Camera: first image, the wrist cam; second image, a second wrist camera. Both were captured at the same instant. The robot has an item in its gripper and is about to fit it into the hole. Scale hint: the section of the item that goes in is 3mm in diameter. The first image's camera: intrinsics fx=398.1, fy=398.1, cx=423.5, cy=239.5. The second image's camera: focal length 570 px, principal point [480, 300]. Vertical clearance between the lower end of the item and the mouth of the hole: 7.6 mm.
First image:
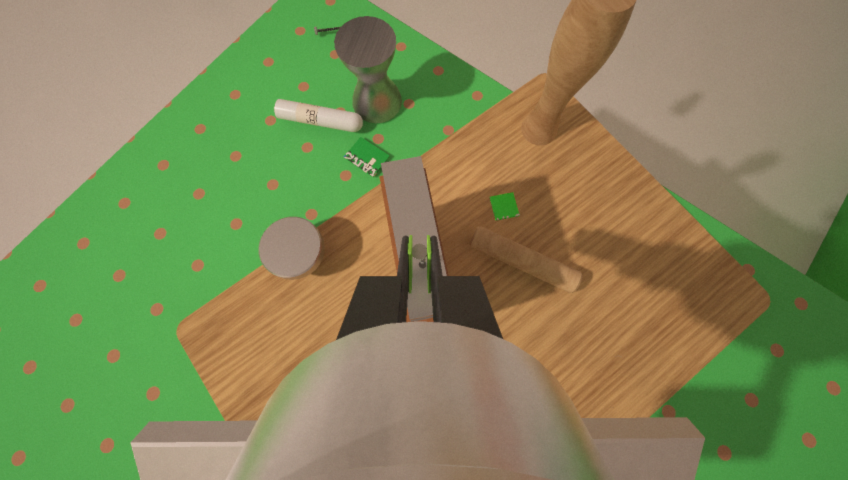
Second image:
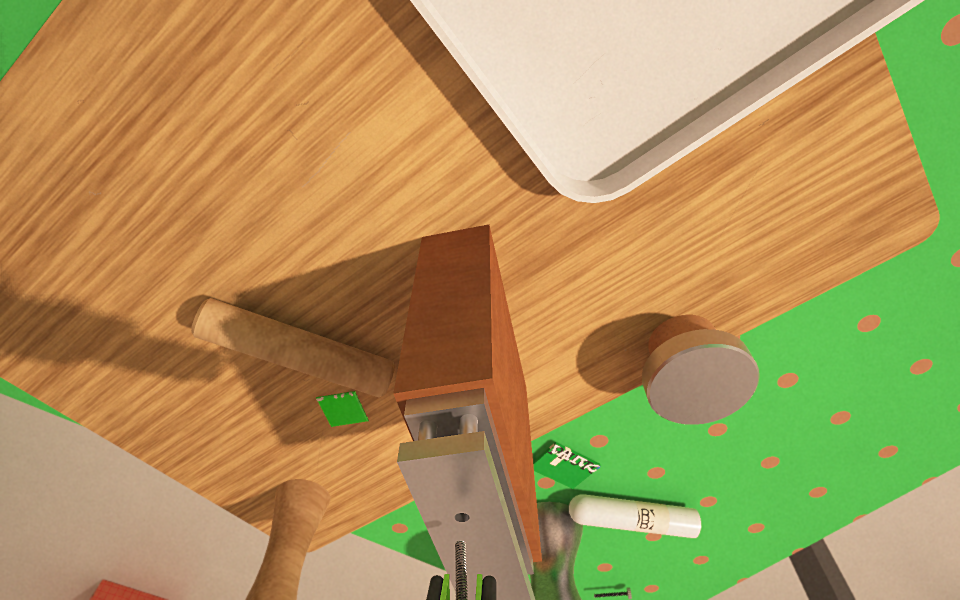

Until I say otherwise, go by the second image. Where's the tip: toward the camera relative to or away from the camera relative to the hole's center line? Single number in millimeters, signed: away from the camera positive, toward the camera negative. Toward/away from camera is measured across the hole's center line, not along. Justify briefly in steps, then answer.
Tip at [460, 543], hole at [462, 517]
Gap along the axis ≈ 7.6 mm
Pushed straight in, it lands at [461, 518]
Its miss has a component of 0.4 px away from the camera
Scale that way ≈ 2.18 px/mm
Offset = 0.4 / 2.18 = 0.2 mm
So: 0.2
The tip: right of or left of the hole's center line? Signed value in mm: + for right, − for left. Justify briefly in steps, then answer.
Tip at [460, 543], hole at [462, 517]
Gap along the axis ≈ 7.6 mm
Pushed straight in, it lands at [461, 518]
Its miss has a component of 0.5 px left
Scale that way ≈ 3.62 px/mm
Offset = 0.5 / 3.62 = 0.1 mm
So: -0.1
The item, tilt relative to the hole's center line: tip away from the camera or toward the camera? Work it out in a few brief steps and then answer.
Tip at [460, 543]
10 mm back along its center line: [461, 578]
If it were straight, that would be at [459, 579]
The difference has a component of 1.1 px toward the camera
At about 2.15 px/mm, that's 1.1 / 2.15 = 0.5 mm
Its tail end leans asin(0.5 / 10) = 3° that way, so its tip points away from the camera
So: away
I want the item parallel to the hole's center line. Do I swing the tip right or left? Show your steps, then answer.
Tip at [460, 543]
10 mm back along its center line: [461, 578]
If it were straight, that would be at [459, 579]
The difference has a component of 1.9 px right
At about 3.98 px/mm, that's 1.9 / 3.98 = 0.5 mm
Its tail end leans asin(0.5 / 10) = 3° that way, so its tip points left
So: right
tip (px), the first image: [422, 260]
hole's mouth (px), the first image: [422, 264]
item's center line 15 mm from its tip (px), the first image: [420, 255]
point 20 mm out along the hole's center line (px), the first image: [422, 255]
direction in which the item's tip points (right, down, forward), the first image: [0.06, 0.22, 0.97]
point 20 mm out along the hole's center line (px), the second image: [459, 589]
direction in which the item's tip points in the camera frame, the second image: [-0.05, -0.53, 0.85]
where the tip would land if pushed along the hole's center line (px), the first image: [423, 264]
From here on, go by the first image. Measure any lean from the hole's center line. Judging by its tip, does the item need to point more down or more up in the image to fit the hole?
down
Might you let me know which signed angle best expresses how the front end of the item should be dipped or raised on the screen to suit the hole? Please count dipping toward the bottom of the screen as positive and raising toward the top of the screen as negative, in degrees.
+3°
